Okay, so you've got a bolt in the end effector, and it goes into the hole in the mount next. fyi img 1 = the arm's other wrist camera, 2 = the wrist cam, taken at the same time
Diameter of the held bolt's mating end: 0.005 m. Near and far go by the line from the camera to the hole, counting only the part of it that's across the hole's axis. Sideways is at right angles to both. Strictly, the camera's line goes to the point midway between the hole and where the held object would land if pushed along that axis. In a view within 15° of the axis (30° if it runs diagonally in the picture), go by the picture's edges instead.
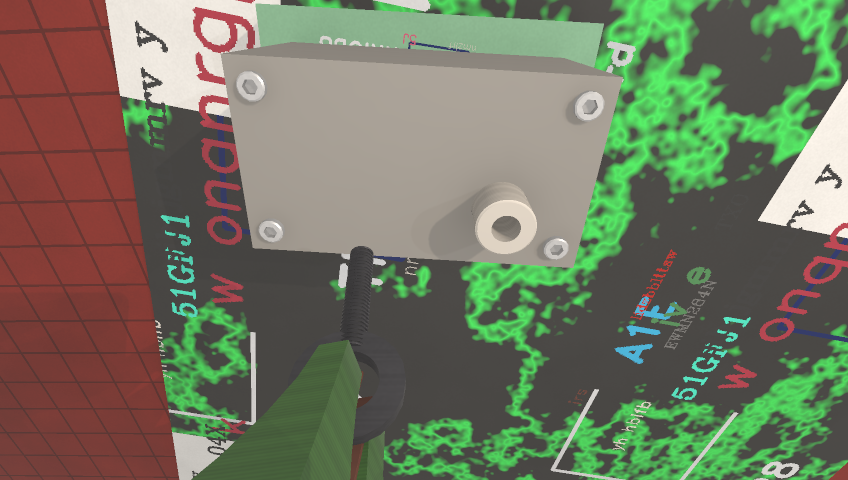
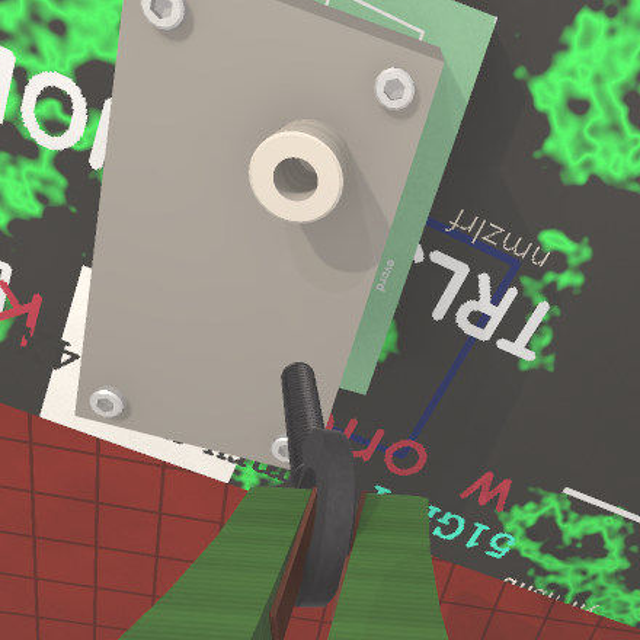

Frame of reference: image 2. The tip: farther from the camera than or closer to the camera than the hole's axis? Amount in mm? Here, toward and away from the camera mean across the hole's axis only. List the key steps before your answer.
Image 2: tip at (297, 375), hole at (295, 179)
Image 1: tip at (362, 253), hole at (506, 229)
Let g be the gap along the axis, d the offset away from image 2's camera, and s the offset to the right in image 2
s ≈ 12.3 mm
In image 2 it looks 22.7 mm out along the axis: 0.32 g + 0.92 d - 0.22 s = 22.7
In image 1 it looks -3.8 mm out along the axis: 0.47 g - 0.48 d + 0.74 s = -3.8
Solving: g = 0.6 mm, d = 27.4 mm
So: farther, 27.4 mm
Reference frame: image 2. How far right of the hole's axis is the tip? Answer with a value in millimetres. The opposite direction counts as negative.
+12.3
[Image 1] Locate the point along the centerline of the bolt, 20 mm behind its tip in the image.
(353, 335)
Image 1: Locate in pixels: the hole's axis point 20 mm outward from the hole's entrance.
(523, 285)
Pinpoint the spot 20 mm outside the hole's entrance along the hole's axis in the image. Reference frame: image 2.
(255, 228)
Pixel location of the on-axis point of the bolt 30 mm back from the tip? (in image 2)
(319, 521)
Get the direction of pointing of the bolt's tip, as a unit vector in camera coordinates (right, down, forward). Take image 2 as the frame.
[-0.29, -0.41, 0.87]
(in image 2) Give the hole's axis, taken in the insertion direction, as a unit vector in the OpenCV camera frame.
[-0.02, -0.41, 0.91]
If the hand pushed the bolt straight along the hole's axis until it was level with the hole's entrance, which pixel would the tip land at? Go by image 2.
(298, 372)
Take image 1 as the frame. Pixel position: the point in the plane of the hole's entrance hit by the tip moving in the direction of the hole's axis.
(362, 251)
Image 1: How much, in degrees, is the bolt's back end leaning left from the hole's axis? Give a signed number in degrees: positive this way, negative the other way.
-4
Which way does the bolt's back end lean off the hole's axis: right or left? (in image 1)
right
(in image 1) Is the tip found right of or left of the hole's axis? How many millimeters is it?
left, 29.2 mm
